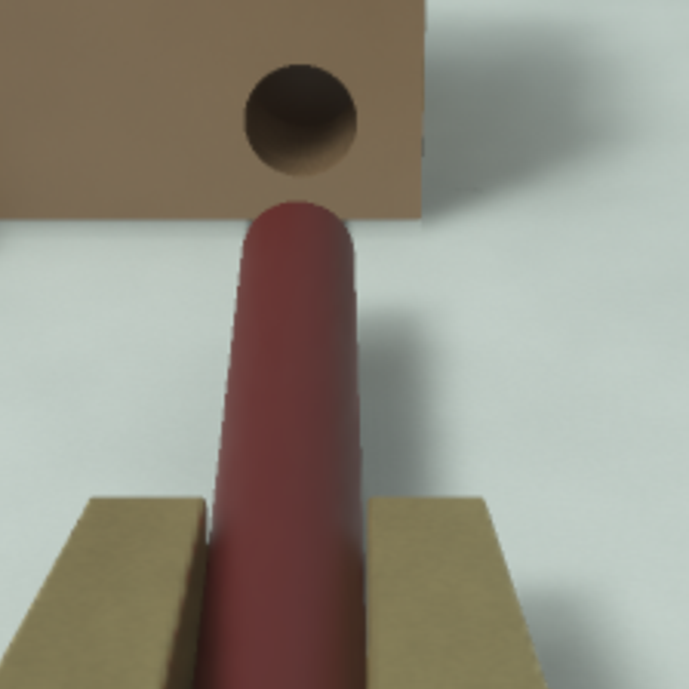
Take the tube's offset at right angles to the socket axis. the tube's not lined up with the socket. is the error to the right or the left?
to the right
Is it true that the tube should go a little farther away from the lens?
No
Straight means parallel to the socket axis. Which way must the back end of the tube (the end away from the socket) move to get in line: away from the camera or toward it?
Toward it
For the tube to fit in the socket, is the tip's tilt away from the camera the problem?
No
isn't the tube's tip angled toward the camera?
yes
